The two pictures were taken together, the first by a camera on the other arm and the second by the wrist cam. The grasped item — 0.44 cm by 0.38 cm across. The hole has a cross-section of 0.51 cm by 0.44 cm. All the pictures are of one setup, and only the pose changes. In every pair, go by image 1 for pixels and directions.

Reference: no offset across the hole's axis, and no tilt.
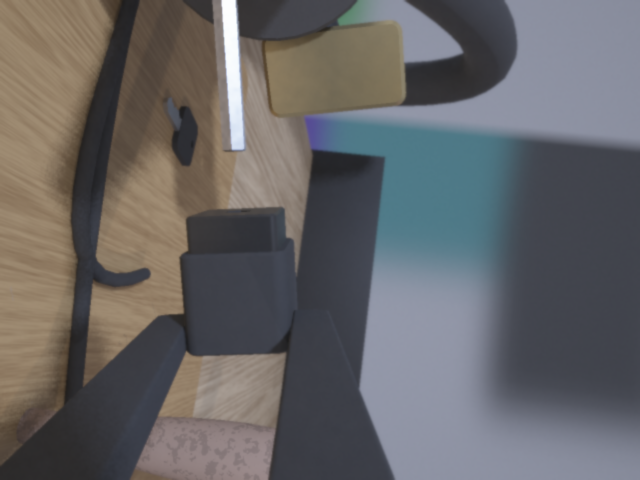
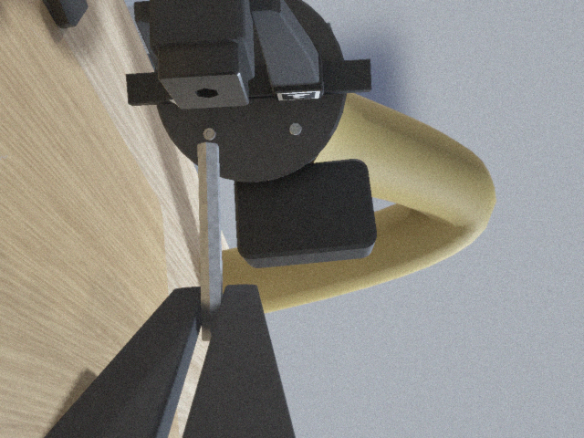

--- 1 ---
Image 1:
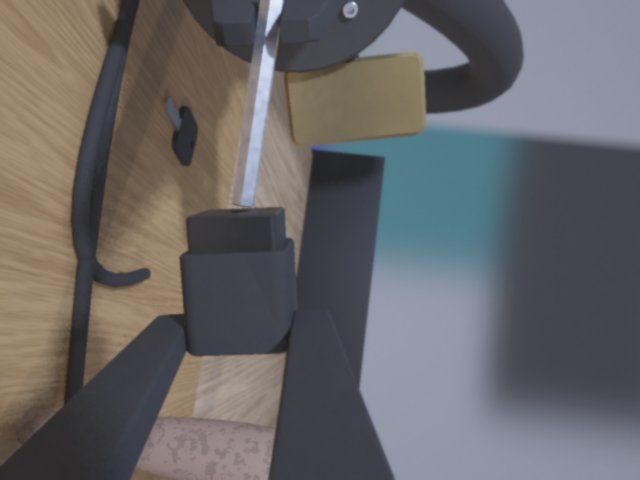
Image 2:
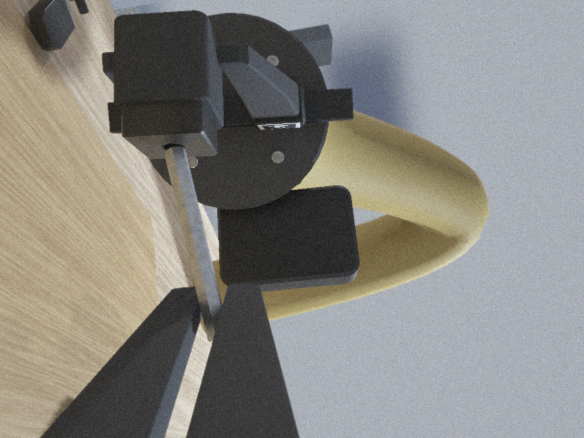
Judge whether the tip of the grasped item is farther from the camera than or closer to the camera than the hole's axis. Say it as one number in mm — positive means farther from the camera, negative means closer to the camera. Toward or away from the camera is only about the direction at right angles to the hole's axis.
1
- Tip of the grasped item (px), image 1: [242, 205]
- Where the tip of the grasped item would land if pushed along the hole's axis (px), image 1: [242, 210]
